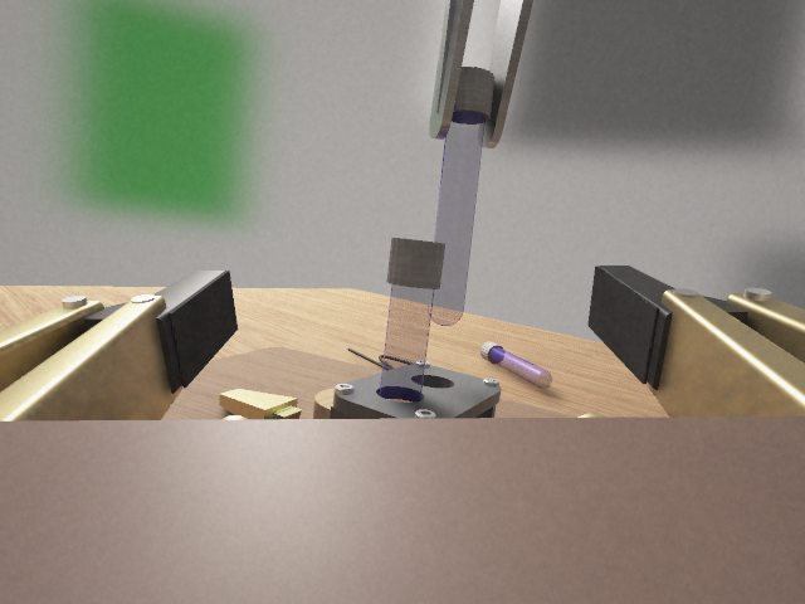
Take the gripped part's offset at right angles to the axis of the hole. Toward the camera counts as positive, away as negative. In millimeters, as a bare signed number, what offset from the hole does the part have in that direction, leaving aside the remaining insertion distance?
-5.9
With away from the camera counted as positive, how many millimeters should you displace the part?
-5.9 mm
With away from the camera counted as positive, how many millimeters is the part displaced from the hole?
5.9 mm
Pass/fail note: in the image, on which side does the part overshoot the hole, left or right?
Right
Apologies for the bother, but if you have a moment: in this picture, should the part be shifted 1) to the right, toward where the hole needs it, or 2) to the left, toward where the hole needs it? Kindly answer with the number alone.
2
